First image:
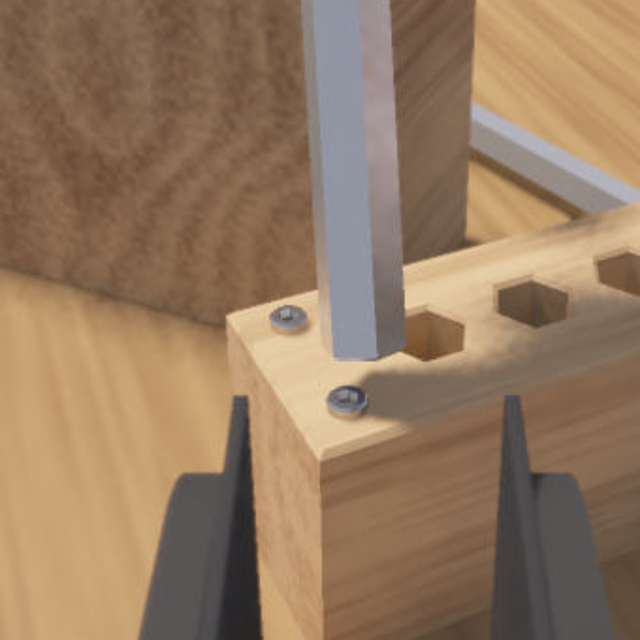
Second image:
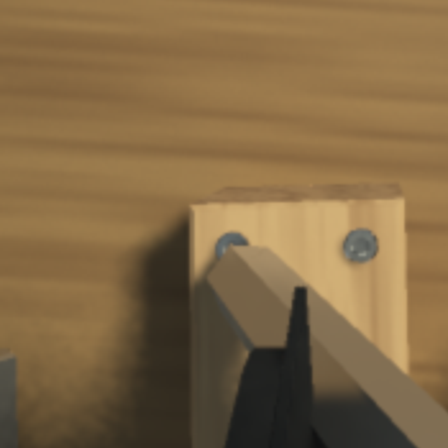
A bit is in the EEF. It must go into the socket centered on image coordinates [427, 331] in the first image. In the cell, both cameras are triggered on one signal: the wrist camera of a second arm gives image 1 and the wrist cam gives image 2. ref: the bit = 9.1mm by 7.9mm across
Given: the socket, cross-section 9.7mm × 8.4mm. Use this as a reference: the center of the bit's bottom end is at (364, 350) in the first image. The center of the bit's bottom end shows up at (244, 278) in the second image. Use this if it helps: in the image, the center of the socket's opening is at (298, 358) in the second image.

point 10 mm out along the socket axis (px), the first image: (429, 256)
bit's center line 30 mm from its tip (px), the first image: (348, 62)
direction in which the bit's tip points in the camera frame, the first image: [0.05, 0.99, 0.12]
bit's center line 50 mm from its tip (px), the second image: (385, 442)
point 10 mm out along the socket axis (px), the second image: (291, 379)
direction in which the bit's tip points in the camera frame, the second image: [-0.36, -0.03, 0.93]
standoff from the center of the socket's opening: 4.9 mm
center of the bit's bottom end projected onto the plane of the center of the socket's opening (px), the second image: (249, 271)
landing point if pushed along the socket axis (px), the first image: (363, 388)
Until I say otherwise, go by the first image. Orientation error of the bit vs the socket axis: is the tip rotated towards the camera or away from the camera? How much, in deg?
towards, 19 degrees
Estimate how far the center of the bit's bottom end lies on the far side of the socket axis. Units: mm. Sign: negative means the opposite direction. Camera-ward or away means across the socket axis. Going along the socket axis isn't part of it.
-10.0
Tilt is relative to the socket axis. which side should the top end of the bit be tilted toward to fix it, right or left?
right
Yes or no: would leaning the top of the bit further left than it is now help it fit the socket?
no
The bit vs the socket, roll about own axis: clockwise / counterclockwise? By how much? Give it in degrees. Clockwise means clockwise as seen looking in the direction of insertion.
counterclockwise, 22 degrees
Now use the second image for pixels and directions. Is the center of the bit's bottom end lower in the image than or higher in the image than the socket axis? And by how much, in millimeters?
higher, 10.5 mm
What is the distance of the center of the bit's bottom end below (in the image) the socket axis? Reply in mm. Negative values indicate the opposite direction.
-10.5
